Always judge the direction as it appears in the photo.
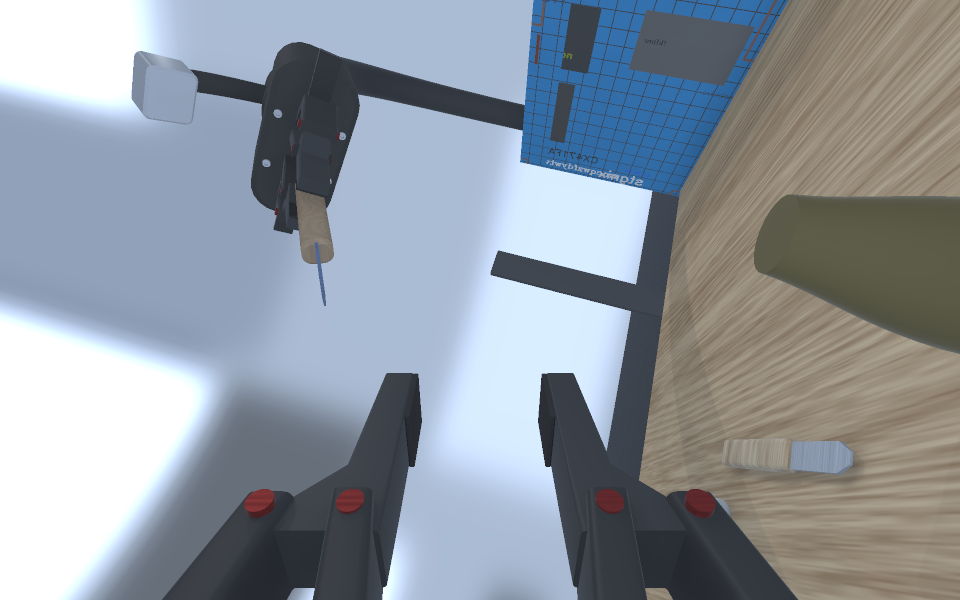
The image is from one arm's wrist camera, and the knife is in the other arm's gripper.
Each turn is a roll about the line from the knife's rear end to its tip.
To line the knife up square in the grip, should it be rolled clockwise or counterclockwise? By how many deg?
clockwise, 21°
